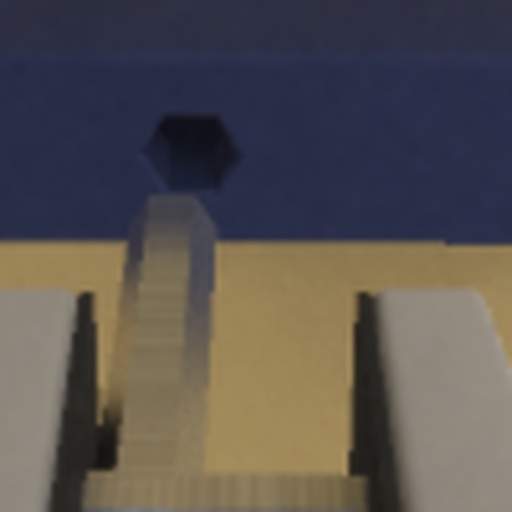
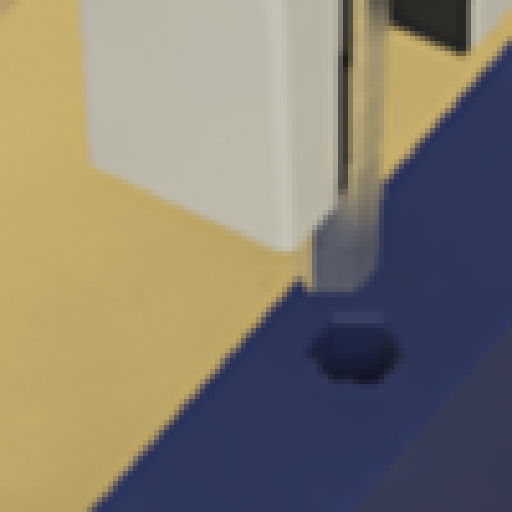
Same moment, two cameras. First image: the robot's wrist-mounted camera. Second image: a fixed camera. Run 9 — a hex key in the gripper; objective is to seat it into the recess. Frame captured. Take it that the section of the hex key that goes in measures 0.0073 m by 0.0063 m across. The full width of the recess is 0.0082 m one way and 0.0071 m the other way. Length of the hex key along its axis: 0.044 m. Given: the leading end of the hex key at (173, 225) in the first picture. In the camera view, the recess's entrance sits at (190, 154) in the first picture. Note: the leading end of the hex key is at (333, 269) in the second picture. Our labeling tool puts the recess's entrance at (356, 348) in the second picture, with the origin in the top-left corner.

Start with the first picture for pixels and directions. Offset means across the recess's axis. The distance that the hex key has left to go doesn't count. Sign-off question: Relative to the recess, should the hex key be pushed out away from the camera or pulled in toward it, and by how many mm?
In toward the camera, 3 mm
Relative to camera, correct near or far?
Near
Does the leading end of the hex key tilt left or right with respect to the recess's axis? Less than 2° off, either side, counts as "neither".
neither
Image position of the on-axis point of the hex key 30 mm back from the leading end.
(152, 438)
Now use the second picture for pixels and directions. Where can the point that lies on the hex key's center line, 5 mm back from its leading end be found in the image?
(335, 226)
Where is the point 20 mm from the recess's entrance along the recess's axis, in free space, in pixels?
(362, 180)
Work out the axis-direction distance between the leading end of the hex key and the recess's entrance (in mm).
7 mm
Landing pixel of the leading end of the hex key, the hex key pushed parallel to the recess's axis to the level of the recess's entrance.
(331, 325)
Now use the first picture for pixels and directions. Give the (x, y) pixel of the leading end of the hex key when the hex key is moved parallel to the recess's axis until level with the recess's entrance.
(176, 187)
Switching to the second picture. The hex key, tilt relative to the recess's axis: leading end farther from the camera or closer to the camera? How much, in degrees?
Closer, 1°
